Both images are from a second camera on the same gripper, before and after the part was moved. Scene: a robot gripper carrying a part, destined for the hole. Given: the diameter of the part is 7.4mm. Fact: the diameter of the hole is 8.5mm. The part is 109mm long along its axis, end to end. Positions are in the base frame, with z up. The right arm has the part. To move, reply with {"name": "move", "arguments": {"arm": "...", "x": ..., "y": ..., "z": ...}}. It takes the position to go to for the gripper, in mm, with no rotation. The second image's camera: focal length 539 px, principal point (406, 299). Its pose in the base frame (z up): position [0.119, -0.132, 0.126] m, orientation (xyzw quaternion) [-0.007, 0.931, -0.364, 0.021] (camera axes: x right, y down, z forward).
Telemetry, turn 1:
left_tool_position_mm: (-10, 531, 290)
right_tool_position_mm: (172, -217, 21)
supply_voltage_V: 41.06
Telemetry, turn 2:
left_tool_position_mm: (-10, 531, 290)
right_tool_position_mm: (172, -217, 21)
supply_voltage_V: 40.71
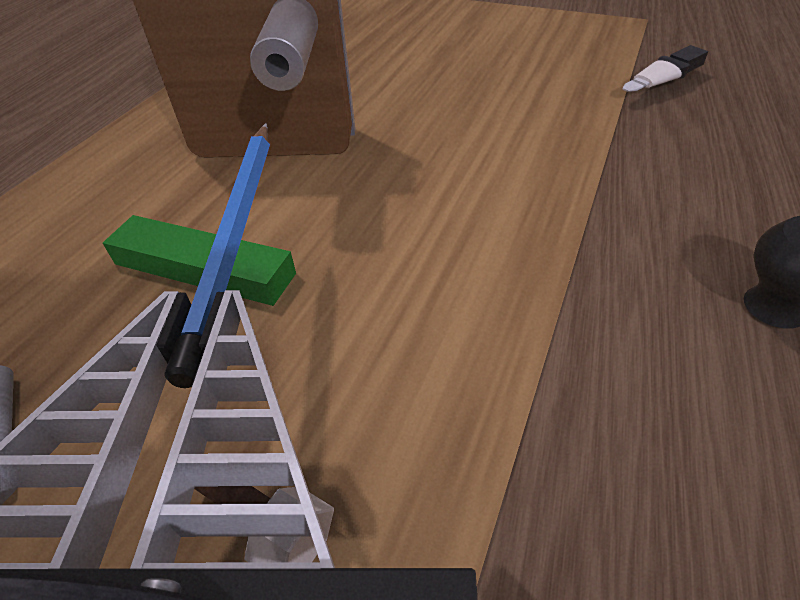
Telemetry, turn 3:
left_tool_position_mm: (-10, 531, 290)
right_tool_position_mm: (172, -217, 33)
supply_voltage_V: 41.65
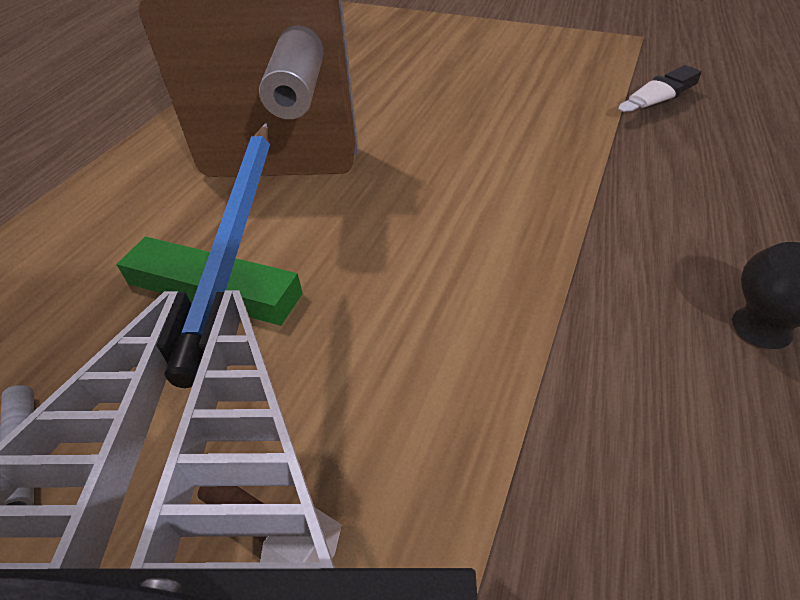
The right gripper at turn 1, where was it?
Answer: (172, -217, 21)
